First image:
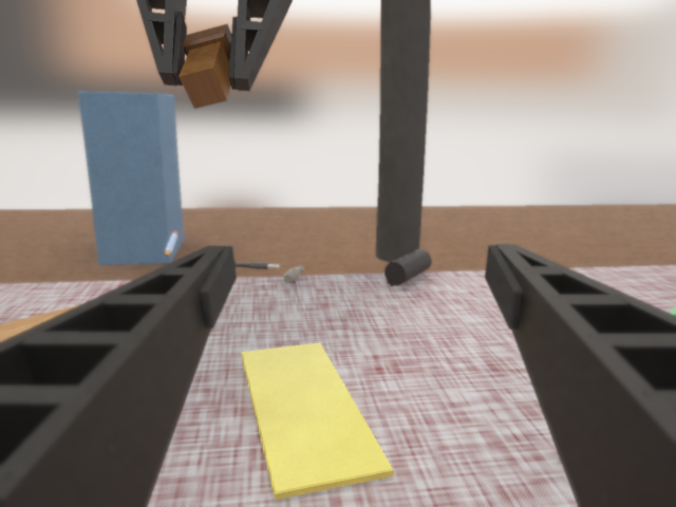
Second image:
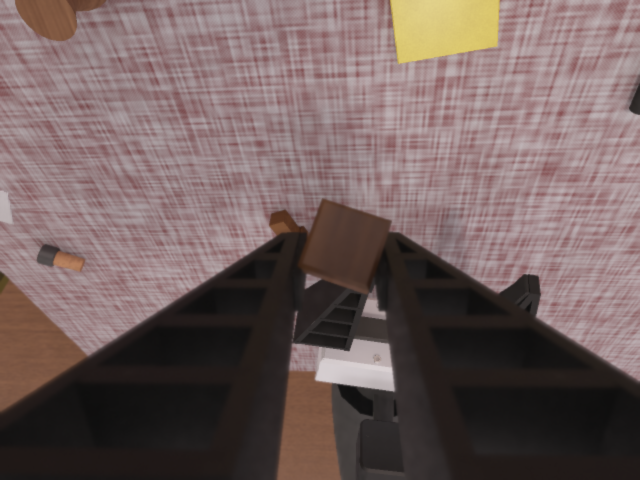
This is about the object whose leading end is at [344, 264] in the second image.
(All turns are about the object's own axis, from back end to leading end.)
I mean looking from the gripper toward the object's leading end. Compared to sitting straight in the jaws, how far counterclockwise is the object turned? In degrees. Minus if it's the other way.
-19.1
